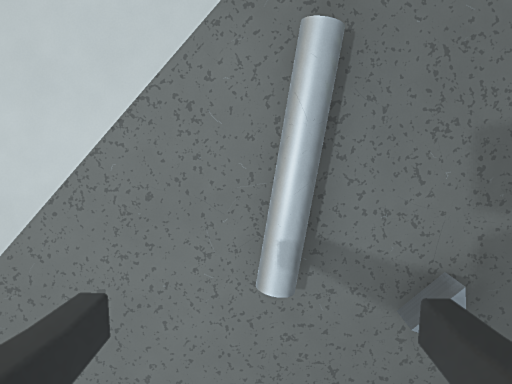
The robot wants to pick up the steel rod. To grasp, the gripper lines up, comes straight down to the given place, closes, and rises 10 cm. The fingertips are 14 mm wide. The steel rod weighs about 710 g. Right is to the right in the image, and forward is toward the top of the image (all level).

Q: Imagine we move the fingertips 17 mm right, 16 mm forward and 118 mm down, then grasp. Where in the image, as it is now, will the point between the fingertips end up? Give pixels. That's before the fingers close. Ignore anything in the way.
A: [292, 197]

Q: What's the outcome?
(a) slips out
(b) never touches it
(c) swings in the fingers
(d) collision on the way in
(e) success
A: a
